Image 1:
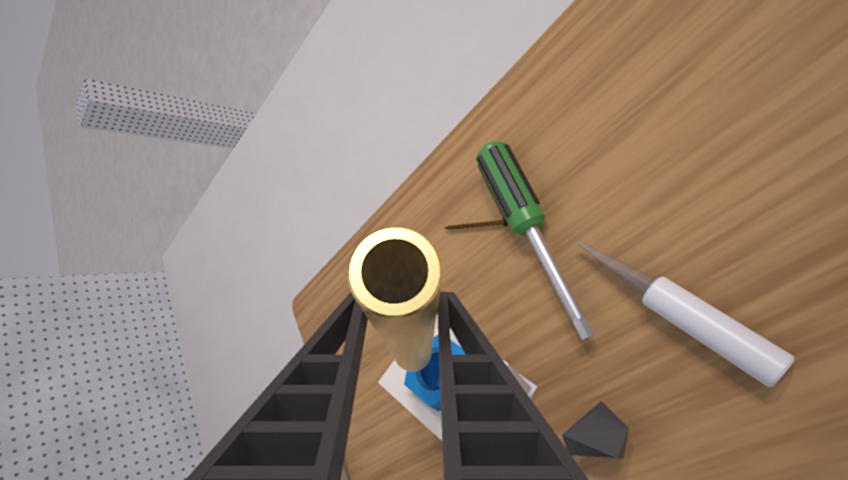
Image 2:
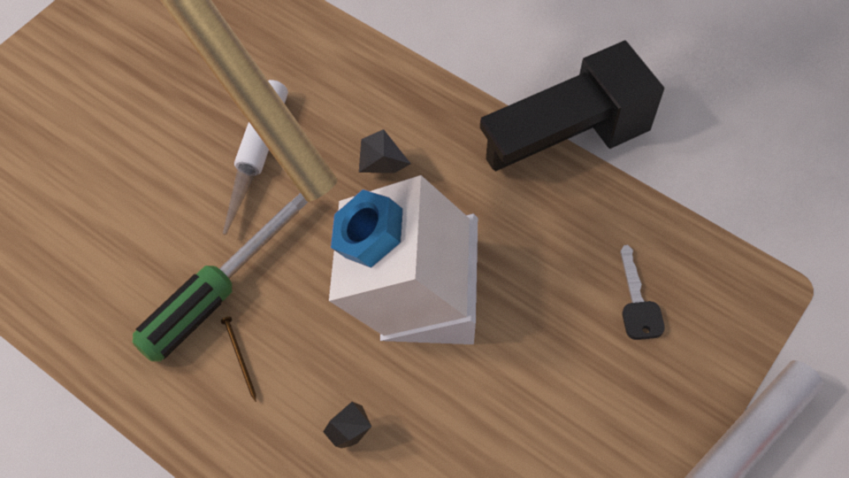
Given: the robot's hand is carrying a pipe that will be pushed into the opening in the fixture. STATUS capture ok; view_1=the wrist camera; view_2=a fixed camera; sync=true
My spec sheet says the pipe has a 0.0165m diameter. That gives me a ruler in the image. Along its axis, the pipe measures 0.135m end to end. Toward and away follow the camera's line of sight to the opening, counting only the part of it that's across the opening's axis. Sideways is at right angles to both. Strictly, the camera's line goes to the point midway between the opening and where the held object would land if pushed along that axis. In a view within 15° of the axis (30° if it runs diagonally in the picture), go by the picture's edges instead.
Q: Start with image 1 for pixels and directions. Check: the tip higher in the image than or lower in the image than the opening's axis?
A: Lower
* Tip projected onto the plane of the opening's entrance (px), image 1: x=438, y=370
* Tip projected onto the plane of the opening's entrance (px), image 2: x=360, y=218
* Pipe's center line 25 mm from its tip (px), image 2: x=288, y=143
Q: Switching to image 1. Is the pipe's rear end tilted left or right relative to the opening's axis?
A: Right
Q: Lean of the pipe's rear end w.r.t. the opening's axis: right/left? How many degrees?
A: 24° right
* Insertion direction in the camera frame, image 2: [0.54, 0.44, 0.72]
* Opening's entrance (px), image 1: x=435, y=368
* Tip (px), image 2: x=321, y=189
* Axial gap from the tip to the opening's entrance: 28.0 mm
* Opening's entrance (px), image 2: x=359, y=222
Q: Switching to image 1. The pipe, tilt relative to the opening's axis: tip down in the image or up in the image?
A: Up
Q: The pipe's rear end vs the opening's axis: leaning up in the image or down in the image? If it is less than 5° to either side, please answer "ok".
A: Down
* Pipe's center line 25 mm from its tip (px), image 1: x=410, y=345
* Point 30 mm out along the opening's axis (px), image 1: x=407, y=348
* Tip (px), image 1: x=412, y=352
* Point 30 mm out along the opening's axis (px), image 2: x=318, y=191
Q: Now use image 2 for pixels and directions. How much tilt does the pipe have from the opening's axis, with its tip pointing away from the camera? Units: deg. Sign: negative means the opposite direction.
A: -24
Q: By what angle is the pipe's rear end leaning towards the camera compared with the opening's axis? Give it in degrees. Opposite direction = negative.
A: -24
